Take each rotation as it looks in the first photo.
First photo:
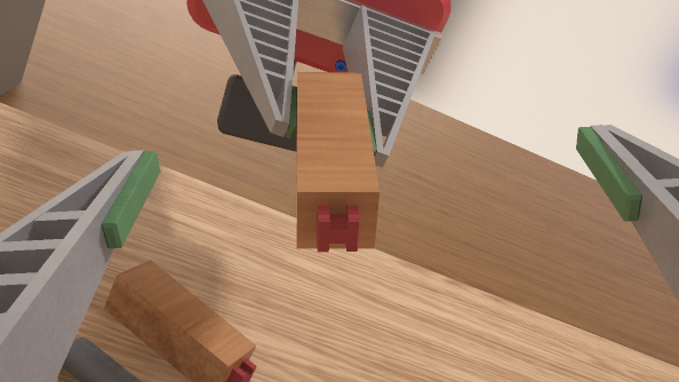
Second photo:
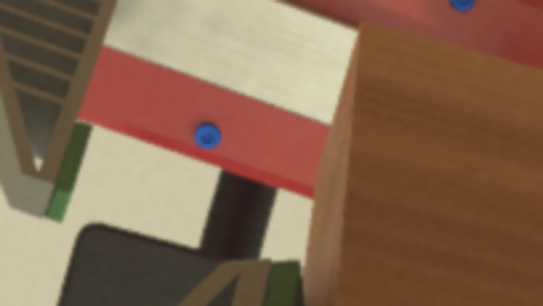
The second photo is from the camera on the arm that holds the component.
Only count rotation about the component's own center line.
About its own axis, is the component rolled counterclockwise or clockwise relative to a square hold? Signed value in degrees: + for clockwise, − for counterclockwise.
-20

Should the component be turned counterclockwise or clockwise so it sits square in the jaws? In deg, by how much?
clockwise, 20 deg

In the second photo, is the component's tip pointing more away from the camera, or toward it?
away
